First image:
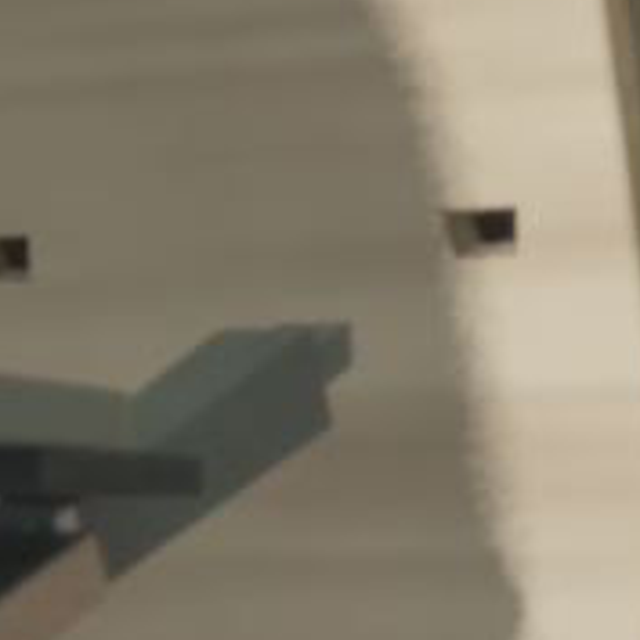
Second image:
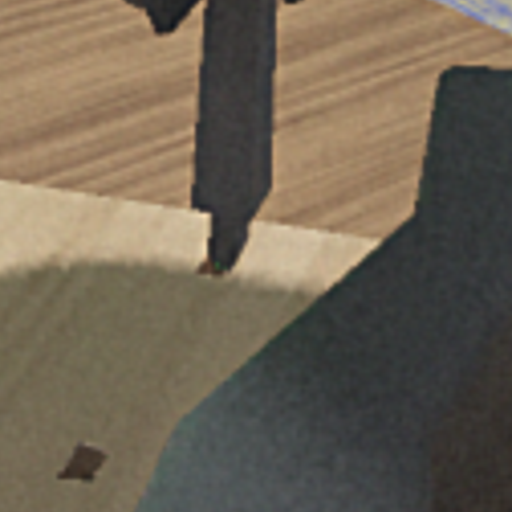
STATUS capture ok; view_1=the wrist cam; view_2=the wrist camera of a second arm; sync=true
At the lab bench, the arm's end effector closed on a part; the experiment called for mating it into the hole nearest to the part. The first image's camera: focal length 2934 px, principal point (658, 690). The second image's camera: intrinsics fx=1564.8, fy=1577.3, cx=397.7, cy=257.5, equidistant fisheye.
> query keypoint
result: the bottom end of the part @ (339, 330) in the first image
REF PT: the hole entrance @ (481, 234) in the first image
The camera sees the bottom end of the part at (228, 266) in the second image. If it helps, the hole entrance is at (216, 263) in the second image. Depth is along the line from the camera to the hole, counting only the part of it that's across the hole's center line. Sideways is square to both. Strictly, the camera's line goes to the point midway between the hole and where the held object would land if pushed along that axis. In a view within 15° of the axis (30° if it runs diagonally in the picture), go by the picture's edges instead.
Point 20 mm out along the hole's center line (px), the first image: (351, 312)
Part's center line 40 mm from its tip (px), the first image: (12, 572)
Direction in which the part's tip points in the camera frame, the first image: [0.38, -0.45, 0.81]
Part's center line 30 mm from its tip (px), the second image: (240, 25)
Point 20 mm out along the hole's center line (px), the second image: (212, 111)
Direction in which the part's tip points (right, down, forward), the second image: [-0.10, 0.81, 0.57]
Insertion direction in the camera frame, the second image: [-0.03, 0.85, 0.52]
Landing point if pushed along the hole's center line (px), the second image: (229, 309)
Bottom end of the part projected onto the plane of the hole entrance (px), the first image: (375, 308)

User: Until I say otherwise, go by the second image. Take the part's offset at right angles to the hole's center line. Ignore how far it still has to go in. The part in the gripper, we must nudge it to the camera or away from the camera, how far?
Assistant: Away from the camera, 10.1 mm.

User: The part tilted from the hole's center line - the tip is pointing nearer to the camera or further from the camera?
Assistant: Further

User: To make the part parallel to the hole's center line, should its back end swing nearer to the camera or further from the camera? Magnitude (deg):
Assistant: Further, 3.9°

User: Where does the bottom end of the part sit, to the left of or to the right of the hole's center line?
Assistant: Right

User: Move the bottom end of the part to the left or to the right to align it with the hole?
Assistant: Left

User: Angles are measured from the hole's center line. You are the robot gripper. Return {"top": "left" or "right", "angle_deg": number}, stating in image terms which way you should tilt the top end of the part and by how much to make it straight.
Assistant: {"top": "left", "angle_deg": 3.4}
